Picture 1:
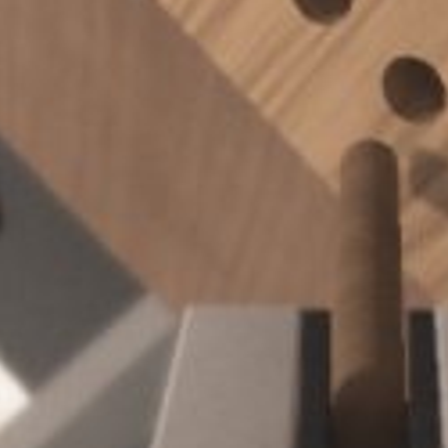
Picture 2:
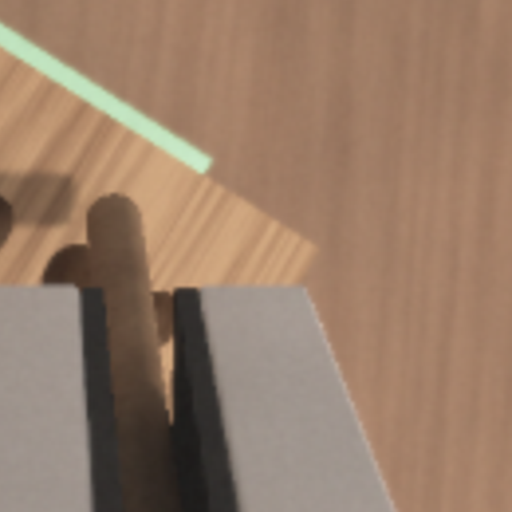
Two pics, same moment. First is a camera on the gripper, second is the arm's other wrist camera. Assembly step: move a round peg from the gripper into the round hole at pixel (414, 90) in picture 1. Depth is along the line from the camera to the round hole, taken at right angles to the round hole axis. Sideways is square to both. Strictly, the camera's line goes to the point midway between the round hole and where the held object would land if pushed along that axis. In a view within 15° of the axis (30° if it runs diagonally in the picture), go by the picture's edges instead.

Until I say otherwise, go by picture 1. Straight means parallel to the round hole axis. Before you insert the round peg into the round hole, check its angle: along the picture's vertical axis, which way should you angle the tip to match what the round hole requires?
Down
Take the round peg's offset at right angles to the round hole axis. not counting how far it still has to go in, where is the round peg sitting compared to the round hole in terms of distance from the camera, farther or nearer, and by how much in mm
farther, 7 mm
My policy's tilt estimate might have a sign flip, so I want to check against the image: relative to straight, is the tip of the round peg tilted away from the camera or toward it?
The tip is tilted away from the camera.
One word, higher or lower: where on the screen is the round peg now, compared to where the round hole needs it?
lower
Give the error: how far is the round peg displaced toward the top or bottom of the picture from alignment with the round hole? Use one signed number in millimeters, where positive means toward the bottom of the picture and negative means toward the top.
+3 mm
